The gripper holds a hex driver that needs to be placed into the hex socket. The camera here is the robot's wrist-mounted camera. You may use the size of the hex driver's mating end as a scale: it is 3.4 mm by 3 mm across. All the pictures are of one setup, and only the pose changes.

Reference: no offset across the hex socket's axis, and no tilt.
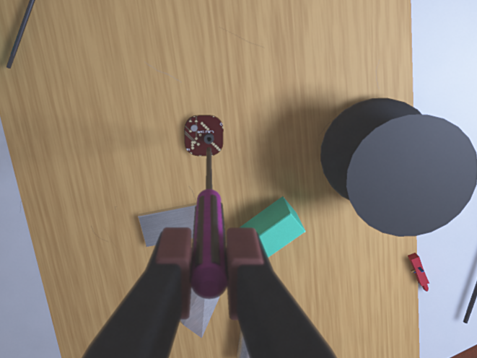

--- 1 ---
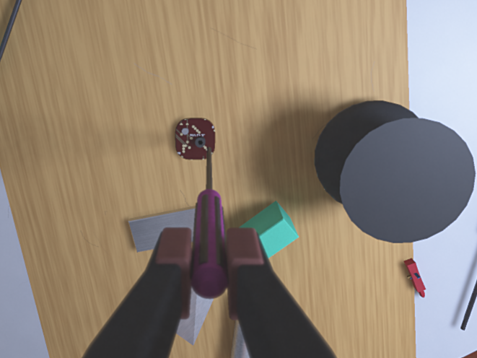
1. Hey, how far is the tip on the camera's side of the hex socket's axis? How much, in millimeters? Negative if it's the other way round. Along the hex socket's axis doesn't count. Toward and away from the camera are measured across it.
1
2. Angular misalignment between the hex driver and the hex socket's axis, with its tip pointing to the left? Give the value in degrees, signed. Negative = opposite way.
0.0
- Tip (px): (209, 149)
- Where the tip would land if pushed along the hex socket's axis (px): (209, 141)

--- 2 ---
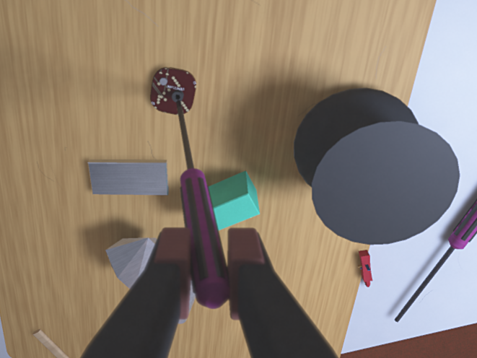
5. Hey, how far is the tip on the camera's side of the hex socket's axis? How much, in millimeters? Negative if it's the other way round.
-1
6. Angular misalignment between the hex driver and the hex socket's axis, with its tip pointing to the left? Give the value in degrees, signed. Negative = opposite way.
11.1
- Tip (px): (178, 102)
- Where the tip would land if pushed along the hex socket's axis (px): (179, 99)

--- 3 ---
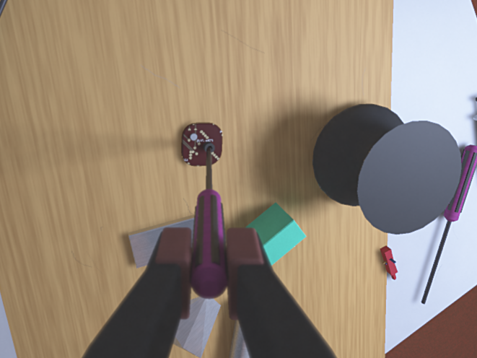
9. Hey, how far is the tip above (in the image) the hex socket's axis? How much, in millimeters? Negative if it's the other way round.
2
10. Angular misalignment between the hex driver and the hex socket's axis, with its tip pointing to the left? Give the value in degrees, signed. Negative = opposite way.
-14.9
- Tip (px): (208, 149)
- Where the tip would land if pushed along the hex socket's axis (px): (205, 145)

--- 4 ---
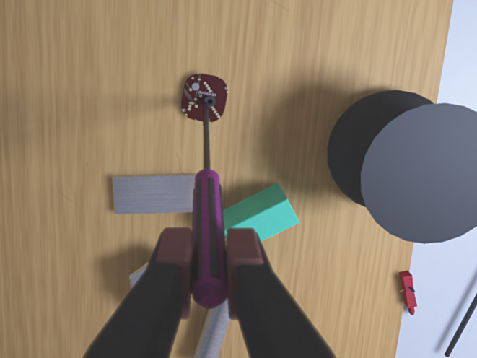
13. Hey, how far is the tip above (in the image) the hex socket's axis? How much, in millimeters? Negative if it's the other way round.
-1
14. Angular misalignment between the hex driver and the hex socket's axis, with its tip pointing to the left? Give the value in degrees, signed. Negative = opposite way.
-0.2
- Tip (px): (205, 103)
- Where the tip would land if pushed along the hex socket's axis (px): (205, 103)
